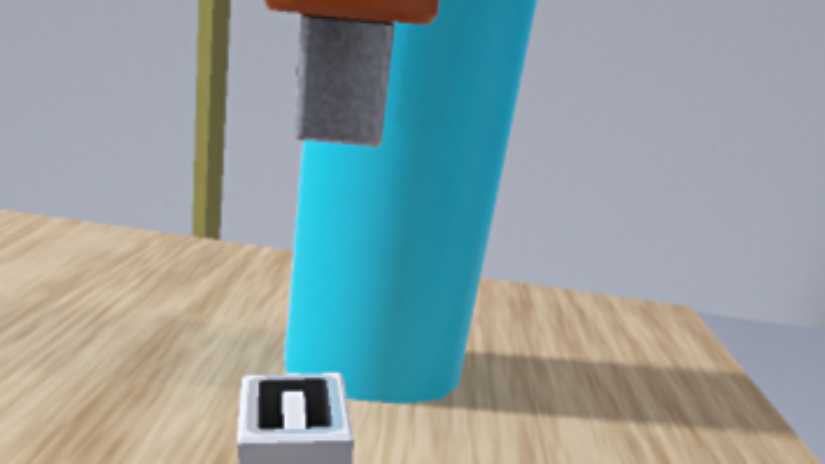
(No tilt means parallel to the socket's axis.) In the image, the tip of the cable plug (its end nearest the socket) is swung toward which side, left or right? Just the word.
left

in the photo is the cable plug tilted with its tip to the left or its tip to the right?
left

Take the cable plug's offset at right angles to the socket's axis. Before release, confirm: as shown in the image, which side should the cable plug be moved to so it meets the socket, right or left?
Left

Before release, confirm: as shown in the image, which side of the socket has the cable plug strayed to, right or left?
Right
